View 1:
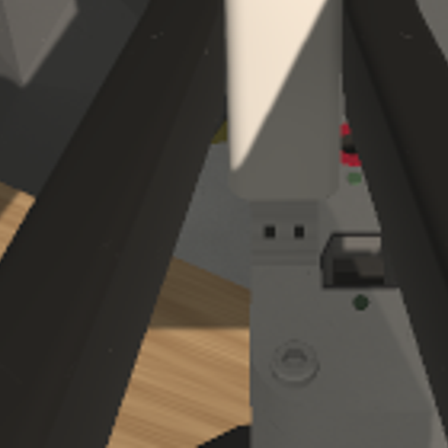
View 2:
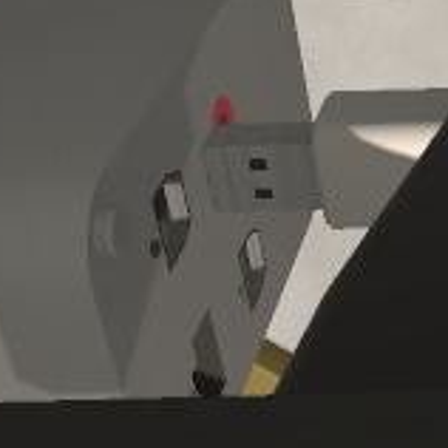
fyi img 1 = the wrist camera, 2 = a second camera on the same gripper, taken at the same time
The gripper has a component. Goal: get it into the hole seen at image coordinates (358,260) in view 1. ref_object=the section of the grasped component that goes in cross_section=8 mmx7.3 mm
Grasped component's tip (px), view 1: (285, 243)
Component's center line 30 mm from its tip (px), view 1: (283, 49)
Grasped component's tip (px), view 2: (216, 163)
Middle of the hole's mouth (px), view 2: (173, 215)
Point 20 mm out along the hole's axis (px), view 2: (347, 210)
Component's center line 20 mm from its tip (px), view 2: (402, 157)
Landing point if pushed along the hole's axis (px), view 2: (140, 165)
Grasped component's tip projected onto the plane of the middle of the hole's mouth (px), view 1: (285, 291)

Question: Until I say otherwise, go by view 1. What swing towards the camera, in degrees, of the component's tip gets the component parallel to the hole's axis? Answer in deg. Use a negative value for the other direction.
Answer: 0

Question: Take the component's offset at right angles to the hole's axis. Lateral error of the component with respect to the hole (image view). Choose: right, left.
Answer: Left

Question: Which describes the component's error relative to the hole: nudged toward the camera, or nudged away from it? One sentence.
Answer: It's nudged toward the camera.

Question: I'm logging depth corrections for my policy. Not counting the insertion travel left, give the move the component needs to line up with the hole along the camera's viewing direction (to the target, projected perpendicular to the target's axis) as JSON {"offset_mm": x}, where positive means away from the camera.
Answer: {"offset_mm": 5.1}

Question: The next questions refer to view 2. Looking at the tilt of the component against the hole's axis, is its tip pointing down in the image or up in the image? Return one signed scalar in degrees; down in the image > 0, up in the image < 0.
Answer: 0
